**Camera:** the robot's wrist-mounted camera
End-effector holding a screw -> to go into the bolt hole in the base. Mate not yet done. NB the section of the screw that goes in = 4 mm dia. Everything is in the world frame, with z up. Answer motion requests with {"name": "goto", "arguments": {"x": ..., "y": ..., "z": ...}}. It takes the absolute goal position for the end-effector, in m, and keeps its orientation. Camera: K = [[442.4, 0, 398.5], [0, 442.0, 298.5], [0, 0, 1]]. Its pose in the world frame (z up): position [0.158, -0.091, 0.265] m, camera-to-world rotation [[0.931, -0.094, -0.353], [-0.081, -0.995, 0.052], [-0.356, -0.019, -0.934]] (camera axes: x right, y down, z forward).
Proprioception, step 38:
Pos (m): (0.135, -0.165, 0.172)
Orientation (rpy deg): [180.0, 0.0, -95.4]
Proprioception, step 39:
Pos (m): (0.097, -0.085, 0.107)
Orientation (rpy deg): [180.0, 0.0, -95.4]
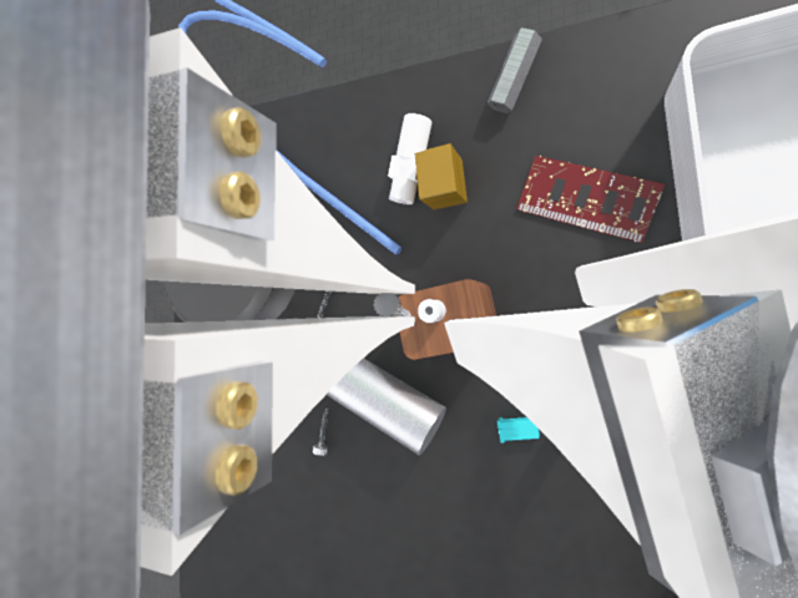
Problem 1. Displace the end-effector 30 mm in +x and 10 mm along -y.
{"name": "goto", "arguments": {"x": 0.127, "y": -0.095, "z": 0.107}}
